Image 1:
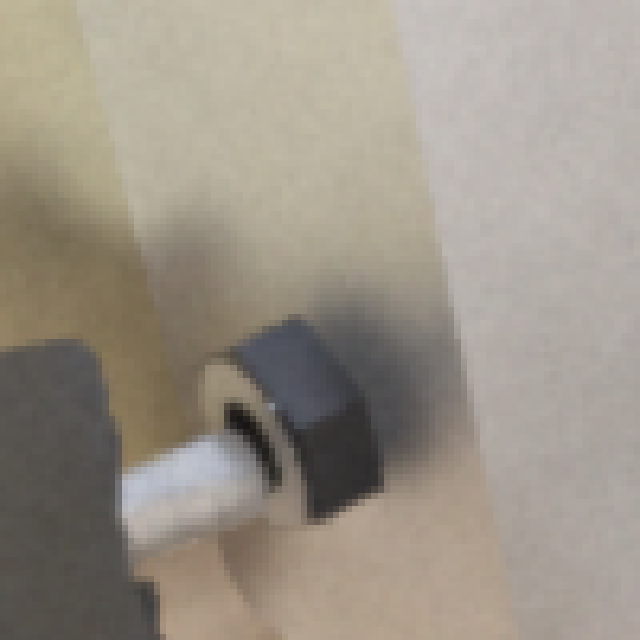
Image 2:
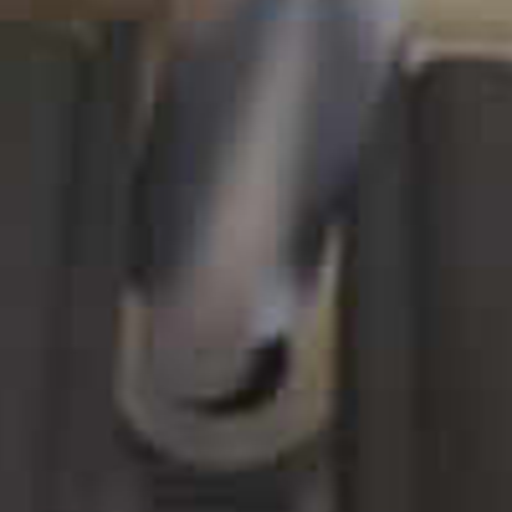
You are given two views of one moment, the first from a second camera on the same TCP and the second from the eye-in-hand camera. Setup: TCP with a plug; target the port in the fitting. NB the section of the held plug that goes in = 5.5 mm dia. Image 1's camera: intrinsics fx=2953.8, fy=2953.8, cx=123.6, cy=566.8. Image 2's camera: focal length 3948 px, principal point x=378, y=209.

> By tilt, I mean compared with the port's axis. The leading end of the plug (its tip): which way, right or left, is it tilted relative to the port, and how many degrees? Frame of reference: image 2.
Left, 6.2°

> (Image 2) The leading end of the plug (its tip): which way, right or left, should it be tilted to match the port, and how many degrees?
Right, 6.2°

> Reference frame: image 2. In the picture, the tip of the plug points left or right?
left

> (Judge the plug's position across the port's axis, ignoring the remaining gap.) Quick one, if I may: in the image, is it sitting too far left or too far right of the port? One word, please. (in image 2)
left

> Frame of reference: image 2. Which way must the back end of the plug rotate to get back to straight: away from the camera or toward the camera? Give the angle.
Away from the camera, 1.6°
